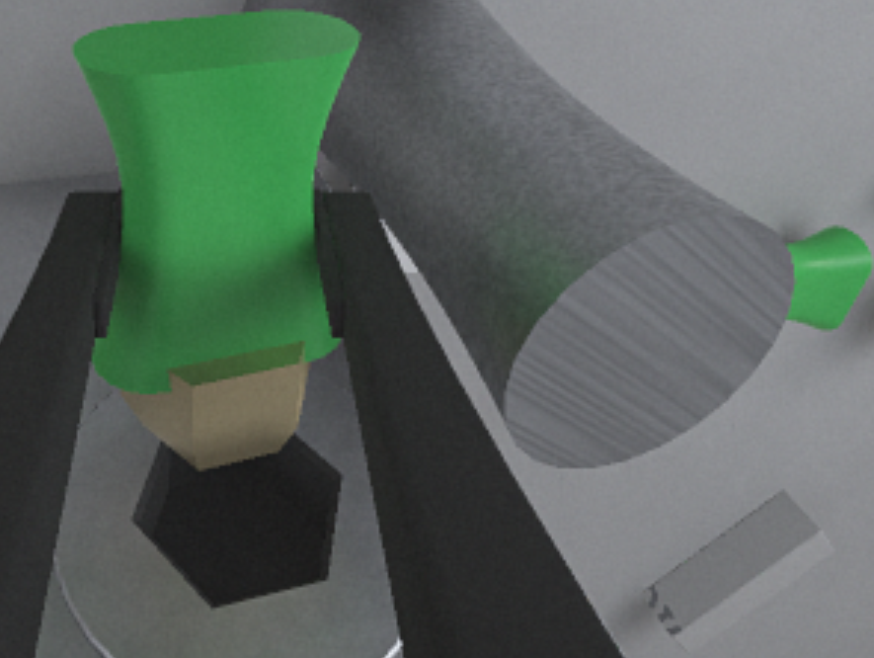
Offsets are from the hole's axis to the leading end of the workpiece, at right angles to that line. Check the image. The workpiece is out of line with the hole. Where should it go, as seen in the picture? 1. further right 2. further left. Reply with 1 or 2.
1
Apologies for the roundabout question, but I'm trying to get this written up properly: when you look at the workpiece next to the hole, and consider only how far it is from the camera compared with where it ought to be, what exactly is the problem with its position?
It's too far from the camera
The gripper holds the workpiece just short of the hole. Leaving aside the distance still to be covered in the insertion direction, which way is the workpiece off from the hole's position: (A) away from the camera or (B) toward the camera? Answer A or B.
A
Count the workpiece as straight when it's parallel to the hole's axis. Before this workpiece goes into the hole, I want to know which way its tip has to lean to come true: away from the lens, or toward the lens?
Away from the lens
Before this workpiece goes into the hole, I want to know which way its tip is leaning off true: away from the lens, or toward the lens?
Toward the lens
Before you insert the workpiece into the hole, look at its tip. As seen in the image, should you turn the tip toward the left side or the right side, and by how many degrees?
The left side, 4.4 degrees
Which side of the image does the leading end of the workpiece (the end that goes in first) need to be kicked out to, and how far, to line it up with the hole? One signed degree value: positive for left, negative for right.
4.4°
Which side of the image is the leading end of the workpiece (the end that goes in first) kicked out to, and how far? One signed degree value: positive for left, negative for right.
-4.4°
